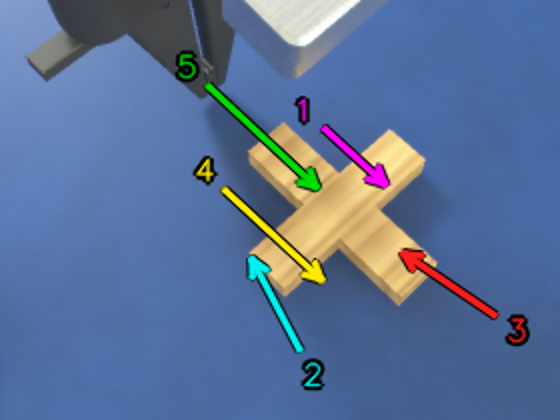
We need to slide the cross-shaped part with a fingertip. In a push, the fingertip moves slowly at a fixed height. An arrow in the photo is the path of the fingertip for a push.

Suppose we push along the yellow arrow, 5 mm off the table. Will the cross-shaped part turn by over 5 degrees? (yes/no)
yes
